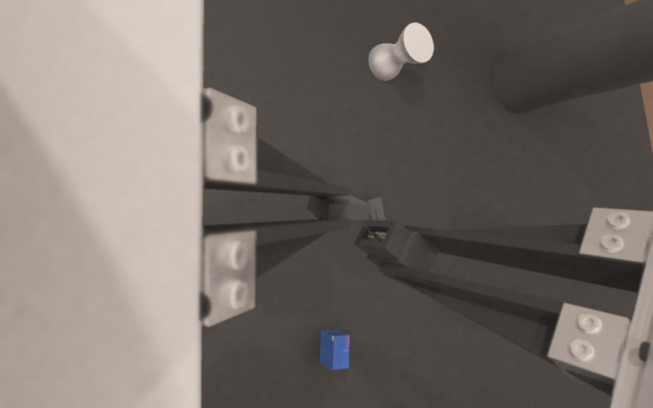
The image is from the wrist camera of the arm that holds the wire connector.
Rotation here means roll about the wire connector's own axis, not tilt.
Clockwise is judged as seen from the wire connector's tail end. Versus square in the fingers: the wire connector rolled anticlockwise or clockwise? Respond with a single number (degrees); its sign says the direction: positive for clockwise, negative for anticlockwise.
15
